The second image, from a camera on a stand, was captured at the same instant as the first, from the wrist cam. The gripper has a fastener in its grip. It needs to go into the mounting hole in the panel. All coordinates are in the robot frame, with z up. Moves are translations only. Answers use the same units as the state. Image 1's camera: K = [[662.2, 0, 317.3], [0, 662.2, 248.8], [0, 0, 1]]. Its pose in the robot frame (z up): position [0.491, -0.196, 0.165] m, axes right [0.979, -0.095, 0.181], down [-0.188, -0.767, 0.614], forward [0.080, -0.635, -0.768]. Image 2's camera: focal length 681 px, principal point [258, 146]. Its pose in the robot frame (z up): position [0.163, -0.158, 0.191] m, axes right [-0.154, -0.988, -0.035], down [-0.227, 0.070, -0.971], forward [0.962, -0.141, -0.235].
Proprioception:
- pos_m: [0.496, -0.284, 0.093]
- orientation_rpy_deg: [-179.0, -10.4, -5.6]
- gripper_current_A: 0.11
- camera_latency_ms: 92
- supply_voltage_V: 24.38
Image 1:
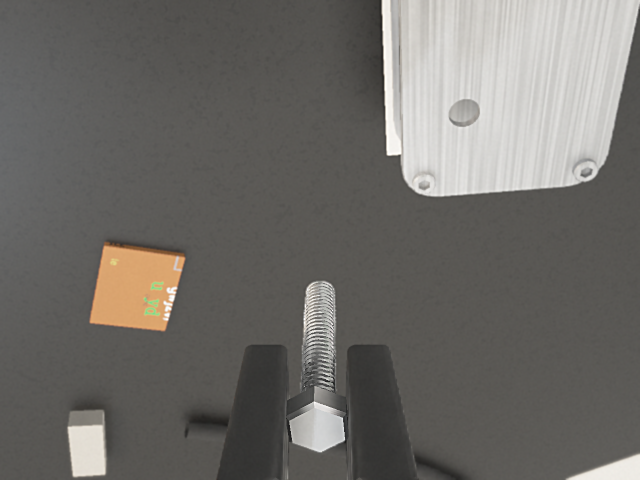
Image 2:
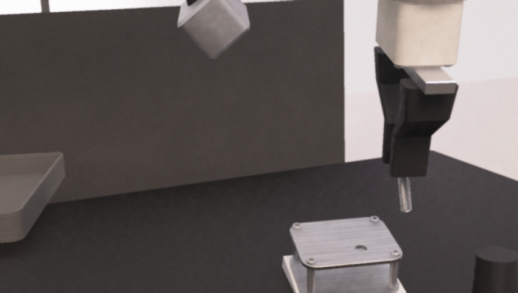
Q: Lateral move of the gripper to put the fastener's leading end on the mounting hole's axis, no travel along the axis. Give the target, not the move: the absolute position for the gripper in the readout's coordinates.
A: [0.532, -0.272, 0.100]
